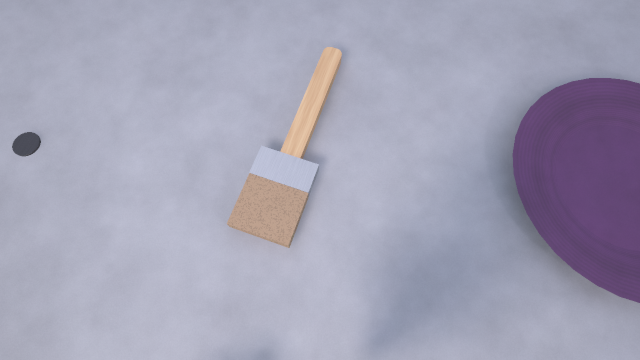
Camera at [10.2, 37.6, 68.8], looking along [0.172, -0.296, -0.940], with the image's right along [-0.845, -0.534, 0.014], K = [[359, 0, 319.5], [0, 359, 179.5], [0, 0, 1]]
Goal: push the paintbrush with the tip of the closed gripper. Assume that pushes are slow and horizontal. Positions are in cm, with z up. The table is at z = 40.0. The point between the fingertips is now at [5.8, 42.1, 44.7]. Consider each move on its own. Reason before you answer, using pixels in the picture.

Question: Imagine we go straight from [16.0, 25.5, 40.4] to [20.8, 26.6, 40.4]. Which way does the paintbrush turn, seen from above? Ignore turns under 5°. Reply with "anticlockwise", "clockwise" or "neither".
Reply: Center of mass: [291, 156]
Path: [333, 146] to [280, 129]
Looking along the push, its line passes 2.2 cm right of the center of mass.
Pushing on the right turns it counterclockwise.
Answer: anticlockwise

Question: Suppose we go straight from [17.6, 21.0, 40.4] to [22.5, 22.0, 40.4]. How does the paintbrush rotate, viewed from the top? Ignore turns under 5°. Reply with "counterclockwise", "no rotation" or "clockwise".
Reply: Center of mass: [291, 156]
Path: [344, 101] to [292, 84]
Looking along the push, its line passes 6.9 cm right of the center of mass.
Pushing on the right turns it counterclockwise.
Answer: counterclockwise

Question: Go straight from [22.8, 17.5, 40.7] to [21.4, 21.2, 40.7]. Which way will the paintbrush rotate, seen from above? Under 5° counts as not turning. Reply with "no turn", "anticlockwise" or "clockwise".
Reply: Center of mass: [291, 156]
Path: [316, 47] to [308, 82]
Looking along the push, its line passes 0.1 cm right of the center of mass.
That leaves almost no lever to turn it.
Answer: no turn

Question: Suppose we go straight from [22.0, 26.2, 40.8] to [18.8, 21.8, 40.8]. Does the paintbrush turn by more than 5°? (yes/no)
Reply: Center of mass: [291, 156]
Path: [271, 117] to [328, 98]
Looking along the push, its line passes 4.1 cm left of the center of mass.
Pushing on the left turns it clockwise.
Answer: yes

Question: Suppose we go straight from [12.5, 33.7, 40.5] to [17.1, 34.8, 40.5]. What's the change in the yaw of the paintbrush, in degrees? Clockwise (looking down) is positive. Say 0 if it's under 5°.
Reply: Center of mass: [291, 156]
Path: [316, 248] to [260, 228]
Looking along the push, its line passes 6.6 cm left of the center of mass.
Pushing on the left turns it clockwise.
Answer: 16
